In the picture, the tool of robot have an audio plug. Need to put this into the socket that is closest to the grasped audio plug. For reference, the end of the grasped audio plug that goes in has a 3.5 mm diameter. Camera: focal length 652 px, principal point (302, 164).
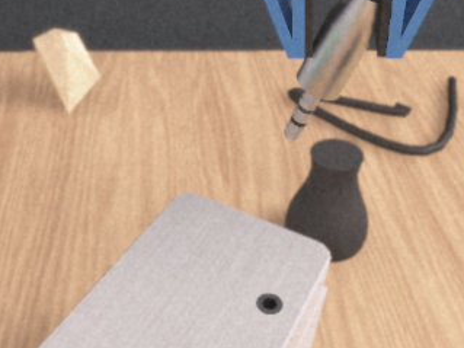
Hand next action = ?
Swing the audio plug's rear end 14.7° left, pivoting on its tip. Move the audio plug 2.7 mm right. Then guide it straight in.

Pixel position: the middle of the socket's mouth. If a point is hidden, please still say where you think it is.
(269, 303)

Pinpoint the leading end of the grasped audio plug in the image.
(290, 136)

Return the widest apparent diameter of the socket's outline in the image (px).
15 px

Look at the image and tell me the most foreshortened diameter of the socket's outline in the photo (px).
12 px

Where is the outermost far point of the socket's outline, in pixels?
(270, 298)

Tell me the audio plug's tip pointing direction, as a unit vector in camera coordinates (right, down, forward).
[-0.40, 0.69, 0.60]

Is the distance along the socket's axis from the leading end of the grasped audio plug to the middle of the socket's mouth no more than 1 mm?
no

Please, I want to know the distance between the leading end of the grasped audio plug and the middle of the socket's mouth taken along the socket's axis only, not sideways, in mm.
52.9 mm

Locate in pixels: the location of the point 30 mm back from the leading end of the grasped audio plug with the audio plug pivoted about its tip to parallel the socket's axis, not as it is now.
(315, 2)

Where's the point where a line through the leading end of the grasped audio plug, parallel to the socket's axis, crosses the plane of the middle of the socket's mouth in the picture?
(259, 302)
